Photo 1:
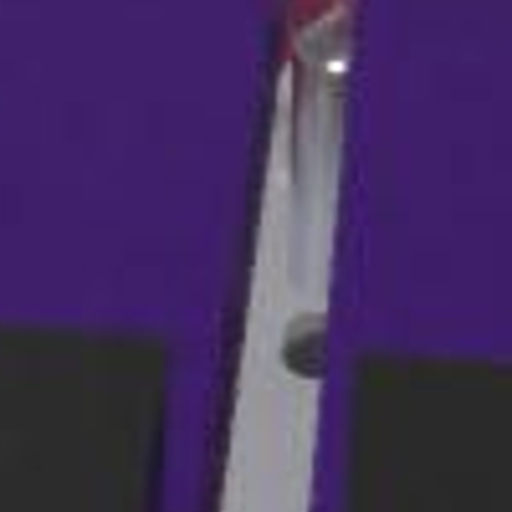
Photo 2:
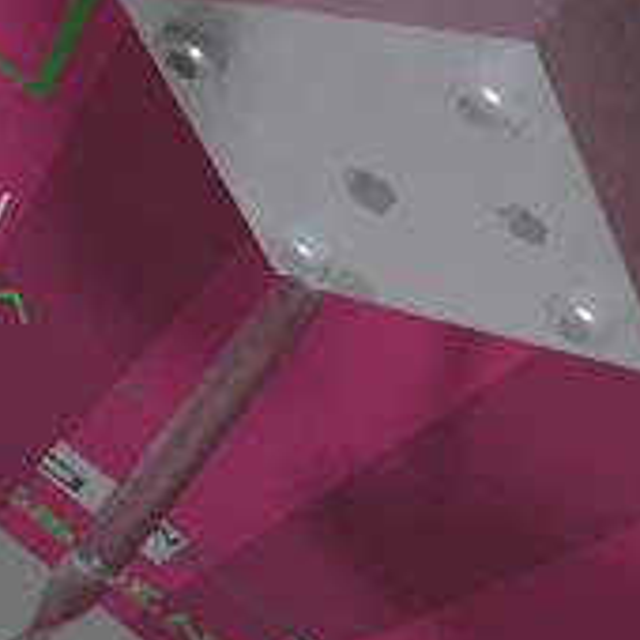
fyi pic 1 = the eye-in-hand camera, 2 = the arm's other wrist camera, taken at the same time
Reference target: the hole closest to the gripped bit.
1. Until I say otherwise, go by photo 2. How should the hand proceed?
It's lined up and straight, so push it straight in.
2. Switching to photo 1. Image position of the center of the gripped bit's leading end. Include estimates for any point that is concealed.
[316, 273]
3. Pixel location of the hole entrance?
[315, 344]
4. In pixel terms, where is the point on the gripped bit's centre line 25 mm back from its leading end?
[328, 56]
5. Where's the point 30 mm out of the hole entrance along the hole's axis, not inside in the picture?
[329, 99]
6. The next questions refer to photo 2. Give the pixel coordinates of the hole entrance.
[371, 192]
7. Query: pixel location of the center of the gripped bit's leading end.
[301, 289]
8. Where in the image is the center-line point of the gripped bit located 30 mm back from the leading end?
[63, 602]
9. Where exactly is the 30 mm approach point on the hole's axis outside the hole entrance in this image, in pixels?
[139, 499]
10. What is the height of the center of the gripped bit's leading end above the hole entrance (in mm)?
9.5 mm
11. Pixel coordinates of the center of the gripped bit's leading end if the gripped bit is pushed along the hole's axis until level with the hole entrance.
[373, 194]
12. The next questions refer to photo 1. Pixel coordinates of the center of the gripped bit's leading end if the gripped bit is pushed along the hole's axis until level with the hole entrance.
[312, 344]
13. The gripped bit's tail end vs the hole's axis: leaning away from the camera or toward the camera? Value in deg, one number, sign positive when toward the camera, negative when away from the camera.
-0.1
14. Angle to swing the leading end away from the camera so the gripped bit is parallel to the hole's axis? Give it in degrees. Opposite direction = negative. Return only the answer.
+0.1
